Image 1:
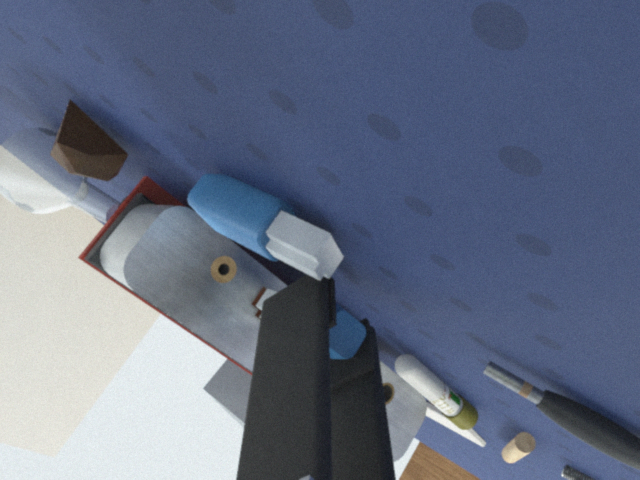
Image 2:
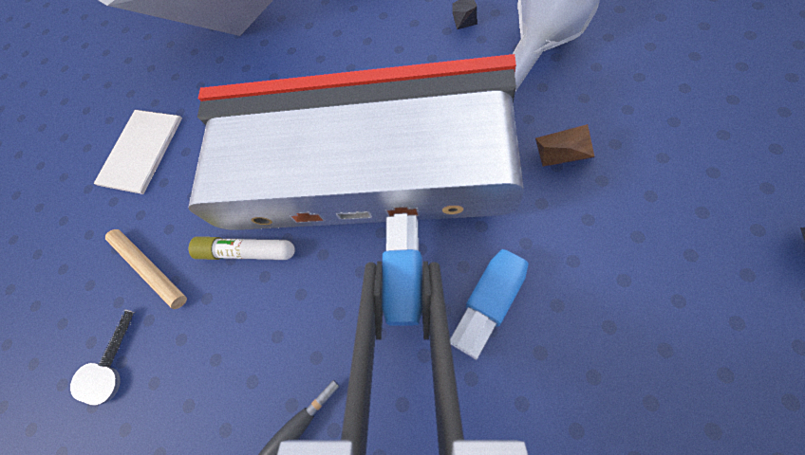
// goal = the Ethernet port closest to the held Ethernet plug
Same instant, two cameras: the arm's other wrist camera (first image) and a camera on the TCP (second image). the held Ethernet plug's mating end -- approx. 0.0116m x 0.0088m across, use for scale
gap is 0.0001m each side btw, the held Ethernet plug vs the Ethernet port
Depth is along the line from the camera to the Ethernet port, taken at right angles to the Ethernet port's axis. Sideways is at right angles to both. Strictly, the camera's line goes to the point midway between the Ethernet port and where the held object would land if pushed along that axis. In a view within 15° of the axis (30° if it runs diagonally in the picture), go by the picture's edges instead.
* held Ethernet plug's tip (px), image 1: [274, 306]
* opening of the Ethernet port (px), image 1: [270, 305]
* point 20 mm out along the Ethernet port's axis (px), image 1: [299, 316]
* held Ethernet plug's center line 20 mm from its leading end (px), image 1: [304, 318]
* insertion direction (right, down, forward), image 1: [-0.51, -0.07, 0.86]
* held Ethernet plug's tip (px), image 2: [402, 219]
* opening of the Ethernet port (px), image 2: [402, 212]
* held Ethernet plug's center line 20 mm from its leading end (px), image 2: [402, 266]
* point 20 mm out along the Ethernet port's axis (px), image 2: [402, 259]
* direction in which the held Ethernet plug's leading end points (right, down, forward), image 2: [0.00, -0.93, 0.37]
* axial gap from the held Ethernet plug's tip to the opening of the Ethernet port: 3 mm
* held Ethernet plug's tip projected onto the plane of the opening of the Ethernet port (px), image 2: [402, 212]
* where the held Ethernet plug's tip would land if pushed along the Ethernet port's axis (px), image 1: [270, 305]

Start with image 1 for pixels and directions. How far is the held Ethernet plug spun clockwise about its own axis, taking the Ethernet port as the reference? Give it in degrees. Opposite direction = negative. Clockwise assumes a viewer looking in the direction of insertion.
0
